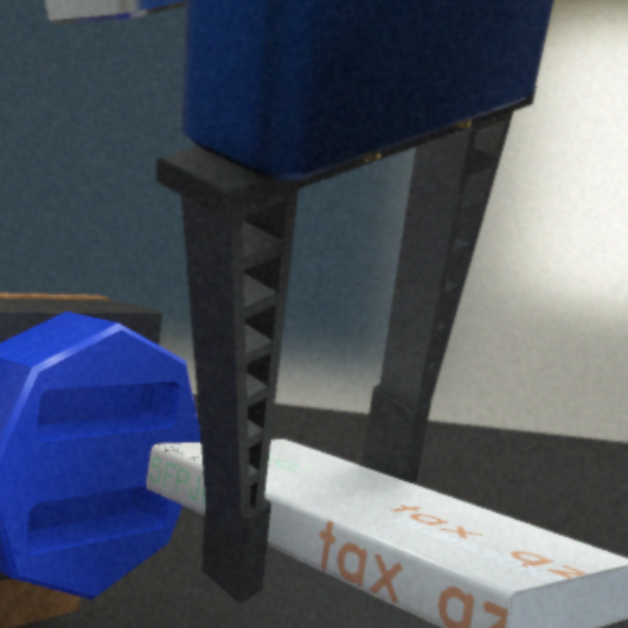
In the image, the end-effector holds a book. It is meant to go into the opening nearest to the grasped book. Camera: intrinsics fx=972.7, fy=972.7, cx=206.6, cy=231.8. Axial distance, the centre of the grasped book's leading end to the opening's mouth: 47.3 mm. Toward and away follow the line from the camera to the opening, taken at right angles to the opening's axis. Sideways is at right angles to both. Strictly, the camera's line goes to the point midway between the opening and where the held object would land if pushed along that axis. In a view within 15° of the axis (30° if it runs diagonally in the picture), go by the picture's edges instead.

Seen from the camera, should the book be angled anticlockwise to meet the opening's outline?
Yes
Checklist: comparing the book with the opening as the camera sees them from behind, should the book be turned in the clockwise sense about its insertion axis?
No
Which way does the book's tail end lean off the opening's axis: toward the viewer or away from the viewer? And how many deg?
toward, 3°
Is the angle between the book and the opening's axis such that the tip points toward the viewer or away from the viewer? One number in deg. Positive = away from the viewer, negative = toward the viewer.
3
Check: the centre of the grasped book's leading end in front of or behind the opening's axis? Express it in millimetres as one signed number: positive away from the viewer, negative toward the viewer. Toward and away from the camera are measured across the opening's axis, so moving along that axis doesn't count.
10
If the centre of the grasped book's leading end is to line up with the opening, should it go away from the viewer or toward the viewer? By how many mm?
toward, 10 mm
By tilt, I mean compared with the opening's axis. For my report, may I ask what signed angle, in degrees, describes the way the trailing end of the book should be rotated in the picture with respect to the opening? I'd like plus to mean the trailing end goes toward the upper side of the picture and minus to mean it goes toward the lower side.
+2°
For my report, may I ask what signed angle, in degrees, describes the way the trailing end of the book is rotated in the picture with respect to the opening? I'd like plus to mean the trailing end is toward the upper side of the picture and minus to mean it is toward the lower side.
-2°
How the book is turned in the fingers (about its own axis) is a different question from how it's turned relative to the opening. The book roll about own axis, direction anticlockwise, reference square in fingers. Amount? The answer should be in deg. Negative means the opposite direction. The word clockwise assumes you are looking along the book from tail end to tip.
-23
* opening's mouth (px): (113, 409)
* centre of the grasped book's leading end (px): (221, 463)
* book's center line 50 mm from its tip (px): (336, 509)
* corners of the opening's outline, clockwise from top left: (40, 389), (180, 381), (176, 427), (35, 442)
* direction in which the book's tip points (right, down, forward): [-0.65, -0.09, 0.75]
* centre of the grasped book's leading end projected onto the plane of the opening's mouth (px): (127, 431)
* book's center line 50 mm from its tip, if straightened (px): (344, 505)
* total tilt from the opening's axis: 4°
